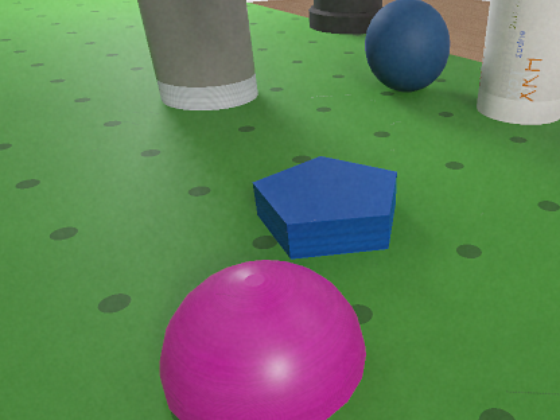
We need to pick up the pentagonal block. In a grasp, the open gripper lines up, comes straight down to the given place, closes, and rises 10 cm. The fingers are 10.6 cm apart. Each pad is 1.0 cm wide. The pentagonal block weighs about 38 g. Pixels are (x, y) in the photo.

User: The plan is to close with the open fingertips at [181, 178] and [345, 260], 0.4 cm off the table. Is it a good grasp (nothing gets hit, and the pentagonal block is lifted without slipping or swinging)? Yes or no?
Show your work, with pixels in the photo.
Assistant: Way in: clear.
The fingers overlap it by 1.2 cm from their tips.
They meet a corner or a slope.
That's too steep for friction to hold.
Answer: No
